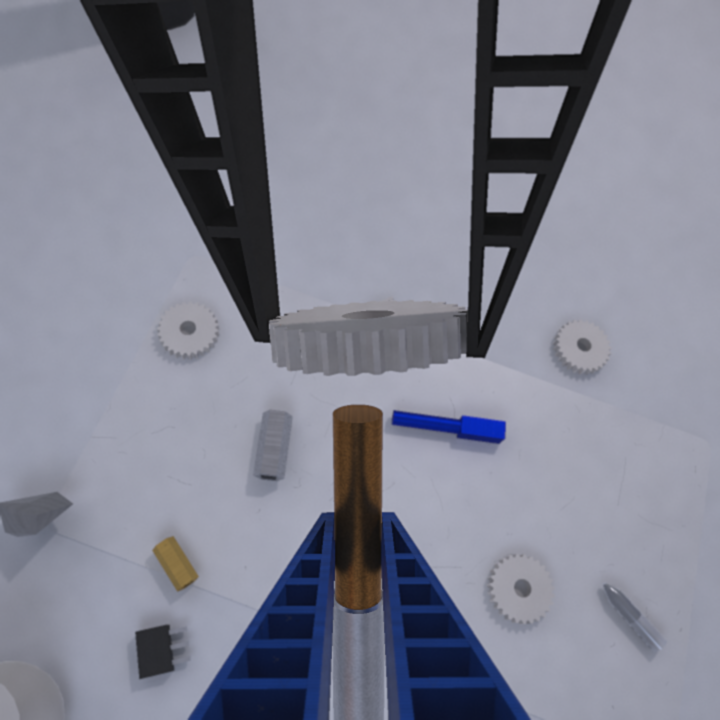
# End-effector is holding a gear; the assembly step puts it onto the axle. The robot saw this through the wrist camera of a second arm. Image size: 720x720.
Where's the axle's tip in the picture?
(357, 413)
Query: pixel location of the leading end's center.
(370, 351)
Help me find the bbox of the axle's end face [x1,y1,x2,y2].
[332, 404, 382, 422]
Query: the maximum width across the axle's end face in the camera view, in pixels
50
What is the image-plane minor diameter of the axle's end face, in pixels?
19
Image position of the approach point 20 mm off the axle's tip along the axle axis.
(357, 319)
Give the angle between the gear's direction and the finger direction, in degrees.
19
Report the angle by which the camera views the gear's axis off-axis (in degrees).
78
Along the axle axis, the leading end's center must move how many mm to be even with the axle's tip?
12 mm
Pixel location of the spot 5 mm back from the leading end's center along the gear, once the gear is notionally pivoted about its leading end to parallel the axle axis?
(370, 328)
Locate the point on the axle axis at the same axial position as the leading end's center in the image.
(357, 358)
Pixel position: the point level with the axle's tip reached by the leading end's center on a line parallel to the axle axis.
(370, 404)
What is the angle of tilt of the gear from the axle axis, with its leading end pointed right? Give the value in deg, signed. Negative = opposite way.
4
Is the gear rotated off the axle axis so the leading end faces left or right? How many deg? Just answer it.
4° right
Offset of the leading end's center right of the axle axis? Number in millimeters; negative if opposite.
3
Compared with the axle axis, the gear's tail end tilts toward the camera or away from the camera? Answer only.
Away
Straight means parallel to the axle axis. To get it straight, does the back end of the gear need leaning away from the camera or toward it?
Toward the camera
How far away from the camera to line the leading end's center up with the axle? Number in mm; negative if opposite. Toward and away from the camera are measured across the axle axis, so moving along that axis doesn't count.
-5
